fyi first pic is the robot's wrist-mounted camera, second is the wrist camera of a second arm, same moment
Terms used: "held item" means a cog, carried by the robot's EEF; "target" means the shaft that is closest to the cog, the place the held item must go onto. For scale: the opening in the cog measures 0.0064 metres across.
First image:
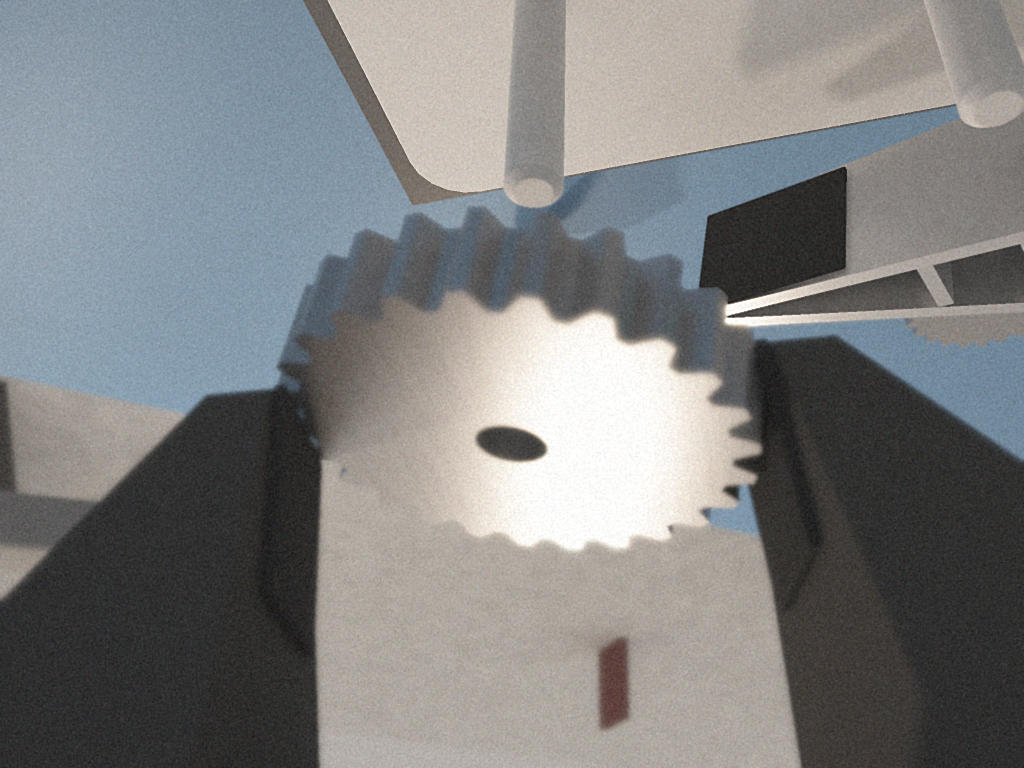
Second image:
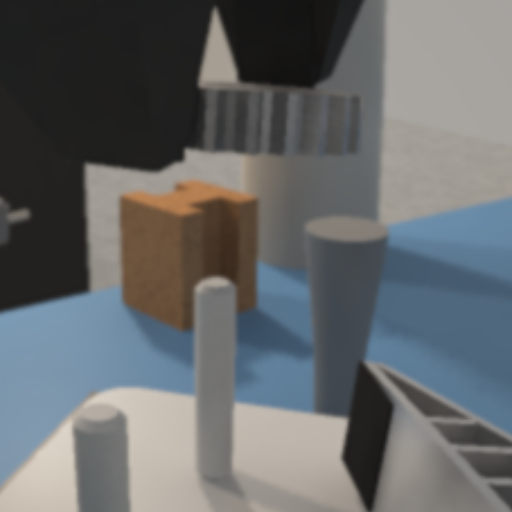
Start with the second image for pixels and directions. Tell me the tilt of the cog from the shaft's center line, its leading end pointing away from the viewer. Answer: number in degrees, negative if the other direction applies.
-6
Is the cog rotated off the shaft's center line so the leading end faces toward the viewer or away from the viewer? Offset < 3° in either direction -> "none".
Toward
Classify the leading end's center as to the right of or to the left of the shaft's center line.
Right
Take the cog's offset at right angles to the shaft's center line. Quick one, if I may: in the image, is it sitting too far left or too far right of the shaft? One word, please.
right
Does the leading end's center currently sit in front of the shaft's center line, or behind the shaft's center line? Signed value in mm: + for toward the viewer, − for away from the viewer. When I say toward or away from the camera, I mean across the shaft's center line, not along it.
0.3
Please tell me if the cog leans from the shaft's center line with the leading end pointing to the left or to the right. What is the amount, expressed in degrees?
4° left
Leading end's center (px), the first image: (526, 368)
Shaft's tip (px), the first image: (533, 193)
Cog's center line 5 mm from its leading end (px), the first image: (517, 416)
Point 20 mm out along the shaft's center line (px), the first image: (527, 354)
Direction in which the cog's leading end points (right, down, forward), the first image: [0.16, -0.83, 0.54]
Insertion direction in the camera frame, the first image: [0.04, -0.83, 0.55]
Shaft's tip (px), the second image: (215, 282)
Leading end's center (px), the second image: (220, 139)
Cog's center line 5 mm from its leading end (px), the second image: (222, 104)
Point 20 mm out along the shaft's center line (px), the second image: (216, 152)
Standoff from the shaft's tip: 22.0 mm
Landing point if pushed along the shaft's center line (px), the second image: (219, 283)
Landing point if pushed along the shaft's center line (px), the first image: (533, 188)
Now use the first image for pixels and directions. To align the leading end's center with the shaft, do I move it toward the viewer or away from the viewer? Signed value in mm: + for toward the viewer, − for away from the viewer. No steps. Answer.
-0.7
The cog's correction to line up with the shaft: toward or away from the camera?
Away
